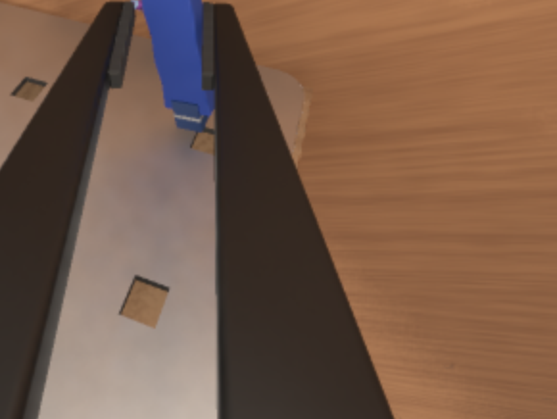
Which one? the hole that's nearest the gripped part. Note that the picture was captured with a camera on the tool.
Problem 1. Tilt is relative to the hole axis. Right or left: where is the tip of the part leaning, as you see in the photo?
right

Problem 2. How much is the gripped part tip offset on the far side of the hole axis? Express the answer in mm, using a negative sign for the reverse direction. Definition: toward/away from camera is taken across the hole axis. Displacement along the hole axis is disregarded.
2.9

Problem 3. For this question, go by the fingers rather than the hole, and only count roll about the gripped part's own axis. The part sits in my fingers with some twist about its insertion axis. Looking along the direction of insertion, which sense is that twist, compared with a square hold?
Clockwise

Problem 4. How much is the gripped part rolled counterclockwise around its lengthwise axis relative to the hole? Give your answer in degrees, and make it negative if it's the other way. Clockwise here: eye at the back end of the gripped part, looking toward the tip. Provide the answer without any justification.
-2

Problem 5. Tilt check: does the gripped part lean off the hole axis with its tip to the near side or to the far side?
Near side

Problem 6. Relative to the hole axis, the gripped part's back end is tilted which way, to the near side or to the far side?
Far side

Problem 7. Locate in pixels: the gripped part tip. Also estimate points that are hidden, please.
[194, 120]

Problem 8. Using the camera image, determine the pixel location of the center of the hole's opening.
[208, 140]

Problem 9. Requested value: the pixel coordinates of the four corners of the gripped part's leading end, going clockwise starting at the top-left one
[187, 108], [211, 113], [202, 133], [176, 128]

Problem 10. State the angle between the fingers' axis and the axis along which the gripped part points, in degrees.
94°

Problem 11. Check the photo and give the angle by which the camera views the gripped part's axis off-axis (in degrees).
45°

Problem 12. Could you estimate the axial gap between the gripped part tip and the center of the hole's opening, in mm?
3.3 mm

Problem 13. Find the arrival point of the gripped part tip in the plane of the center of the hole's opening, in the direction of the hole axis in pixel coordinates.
[194, 129]
